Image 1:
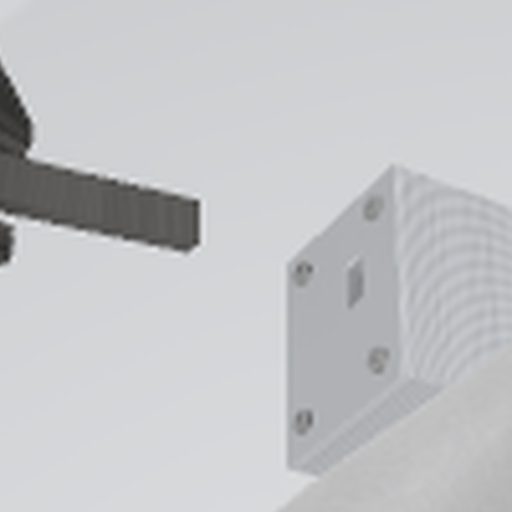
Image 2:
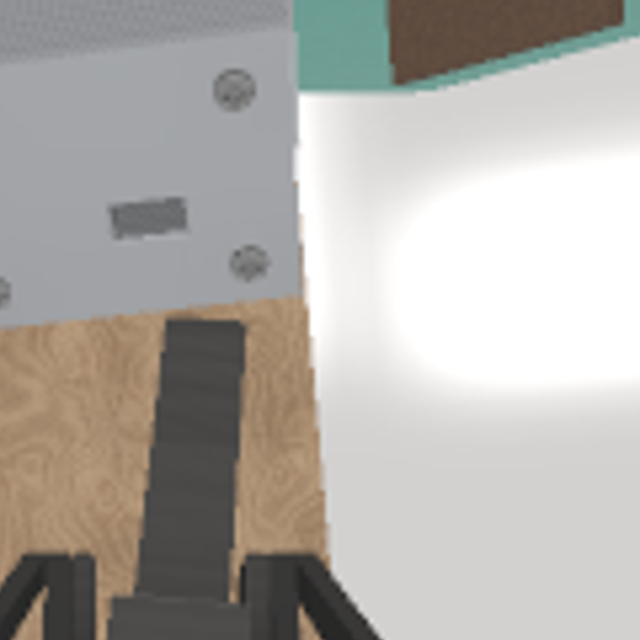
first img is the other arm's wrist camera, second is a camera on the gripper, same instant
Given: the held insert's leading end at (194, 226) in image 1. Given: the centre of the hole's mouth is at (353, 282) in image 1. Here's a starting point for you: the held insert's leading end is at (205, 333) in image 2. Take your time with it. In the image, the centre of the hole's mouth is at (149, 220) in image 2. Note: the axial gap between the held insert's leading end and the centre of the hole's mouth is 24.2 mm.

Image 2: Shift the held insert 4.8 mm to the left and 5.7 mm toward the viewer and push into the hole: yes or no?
No. That move goes the wrong way. Tilt the held insert's rear end 6 degrees to the right, pivoting on its tip. Roll it 8 degrees anticlockwise, as seen from its rear end. Move the held insert 4.8 mm to the left and 5.7 mm away from the viewer. Then push it straight in.

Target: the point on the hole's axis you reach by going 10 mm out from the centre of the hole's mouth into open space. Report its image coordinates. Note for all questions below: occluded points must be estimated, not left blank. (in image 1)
(296, 264)

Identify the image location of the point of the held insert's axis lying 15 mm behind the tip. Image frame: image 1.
(99, 205)

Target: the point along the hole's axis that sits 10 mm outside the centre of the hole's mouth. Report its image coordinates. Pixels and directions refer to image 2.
(151, 283)

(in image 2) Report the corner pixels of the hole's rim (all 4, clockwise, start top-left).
(109, 208), (184, 199), (188, 233), (115, 241)

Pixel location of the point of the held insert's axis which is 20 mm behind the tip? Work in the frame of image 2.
(190, 502)

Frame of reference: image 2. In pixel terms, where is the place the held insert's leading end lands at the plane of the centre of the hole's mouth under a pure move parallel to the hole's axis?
(194, 171)

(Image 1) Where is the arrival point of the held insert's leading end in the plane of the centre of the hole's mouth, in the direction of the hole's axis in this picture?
(334, 271)

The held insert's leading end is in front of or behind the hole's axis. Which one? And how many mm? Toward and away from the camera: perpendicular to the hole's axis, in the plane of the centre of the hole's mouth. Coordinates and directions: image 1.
behind, 7.4 mm

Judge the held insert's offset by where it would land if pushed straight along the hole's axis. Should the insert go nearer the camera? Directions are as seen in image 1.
Yes

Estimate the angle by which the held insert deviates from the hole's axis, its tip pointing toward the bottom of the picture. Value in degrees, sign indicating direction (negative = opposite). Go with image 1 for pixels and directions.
-5

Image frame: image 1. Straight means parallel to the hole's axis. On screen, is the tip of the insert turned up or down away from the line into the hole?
up
